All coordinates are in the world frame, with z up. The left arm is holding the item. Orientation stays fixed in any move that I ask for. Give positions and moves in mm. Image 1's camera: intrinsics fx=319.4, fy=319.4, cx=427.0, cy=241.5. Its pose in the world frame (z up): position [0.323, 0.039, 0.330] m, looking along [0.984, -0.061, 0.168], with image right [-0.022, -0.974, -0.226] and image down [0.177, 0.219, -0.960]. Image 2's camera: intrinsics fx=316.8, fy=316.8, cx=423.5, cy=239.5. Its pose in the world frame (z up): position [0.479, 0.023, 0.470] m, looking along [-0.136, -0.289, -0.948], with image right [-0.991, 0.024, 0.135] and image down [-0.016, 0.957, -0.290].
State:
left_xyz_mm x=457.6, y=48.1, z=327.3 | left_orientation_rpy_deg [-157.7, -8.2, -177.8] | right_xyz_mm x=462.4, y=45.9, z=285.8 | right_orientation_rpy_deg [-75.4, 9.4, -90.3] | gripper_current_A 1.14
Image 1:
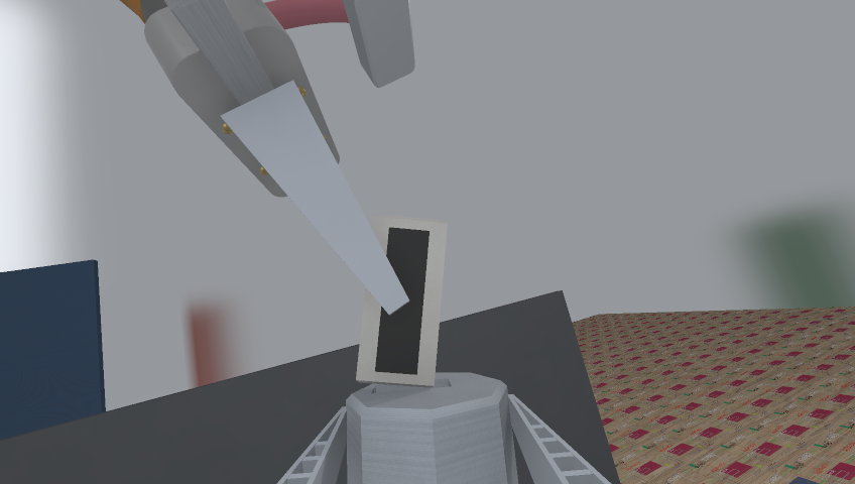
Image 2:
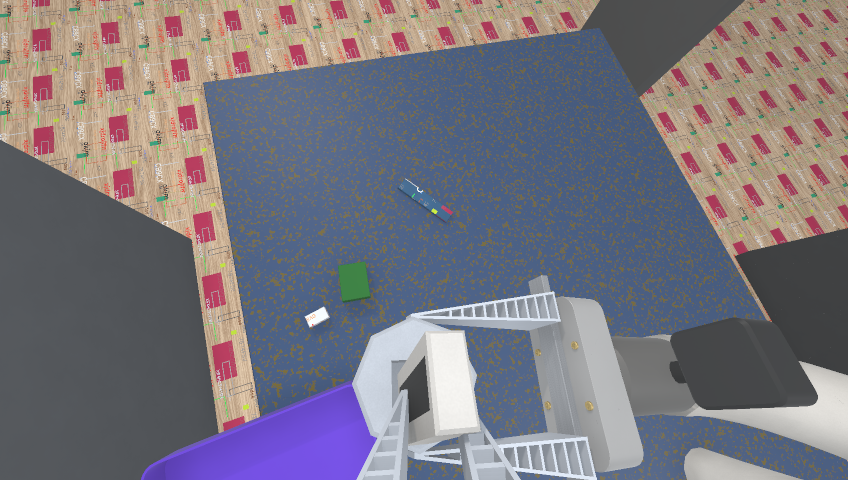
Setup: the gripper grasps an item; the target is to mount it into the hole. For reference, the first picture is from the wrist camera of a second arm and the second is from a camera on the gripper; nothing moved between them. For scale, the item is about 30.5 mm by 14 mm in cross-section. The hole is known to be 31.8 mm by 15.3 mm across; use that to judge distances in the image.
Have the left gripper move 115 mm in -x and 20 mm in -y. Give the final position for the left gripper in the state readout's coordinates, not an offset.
x=342.6, y=28.1, z=327.3
